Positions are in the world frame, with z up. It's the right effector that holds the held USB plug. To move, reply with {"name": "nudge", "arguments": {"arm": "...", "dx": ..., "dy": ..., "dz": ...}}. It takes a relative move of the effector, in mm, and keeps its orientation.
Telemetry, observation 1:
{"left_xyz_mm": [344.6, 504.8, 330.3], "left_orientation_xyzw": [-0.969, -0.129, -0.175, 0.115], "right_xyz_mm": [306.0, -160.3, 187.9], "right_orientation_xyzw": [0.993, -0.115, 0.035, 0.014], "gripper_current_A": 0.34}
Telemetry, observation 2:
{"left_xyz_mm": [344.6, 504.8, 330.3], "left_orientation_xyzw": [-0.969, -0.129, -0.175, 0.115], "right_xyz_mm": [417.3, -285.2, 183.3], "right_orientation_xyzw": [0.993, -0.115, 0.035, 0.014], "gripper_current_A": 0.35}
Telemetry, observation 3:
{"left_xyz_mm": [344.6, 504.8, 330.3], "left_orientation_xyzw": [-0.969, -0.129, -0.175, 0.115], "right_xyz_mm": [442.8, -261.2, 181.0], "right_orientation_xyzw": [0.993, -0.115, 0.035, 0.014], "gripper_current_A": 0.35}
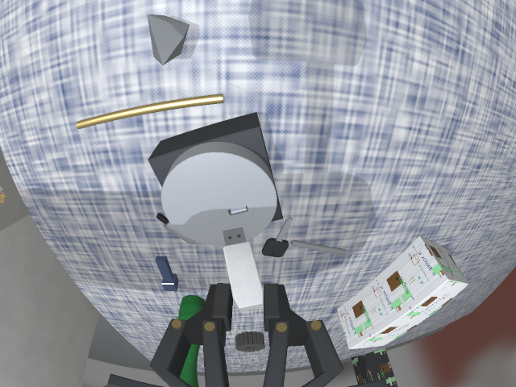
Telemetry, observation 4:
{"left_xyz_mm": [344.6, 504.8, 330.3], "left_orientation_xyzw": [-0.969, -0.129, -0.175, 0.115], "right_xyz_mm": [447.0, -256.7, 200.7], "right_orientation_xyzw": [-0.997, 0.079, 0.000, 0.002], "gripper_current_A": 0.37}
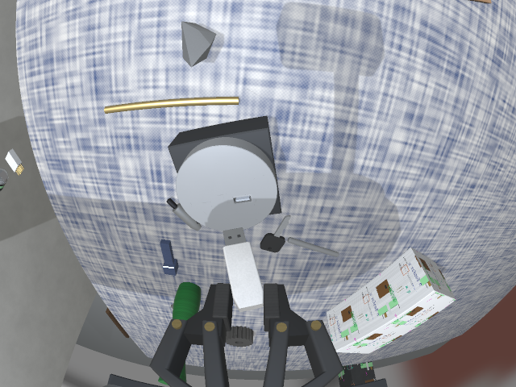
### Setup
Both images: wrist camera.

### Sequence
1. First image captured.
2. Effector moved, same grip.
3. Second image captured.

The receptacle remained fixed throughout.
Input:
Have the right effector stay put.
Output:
{"name": "nudge", "arguments": {"arm": "right", "dx": 0.0, "dy": 0.0, "dz": 0.0}}
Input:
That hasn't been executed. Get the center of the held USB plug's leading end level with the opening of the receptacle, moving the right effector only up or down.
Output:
{"name": "nudge", "arguments": {"arm": "right", "dx": 0.0, "dy": 0.0, "dz": -30.7}}
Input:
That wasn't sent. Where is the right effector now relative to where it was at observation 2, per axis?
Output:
[29.7, 28.5, 17.4]
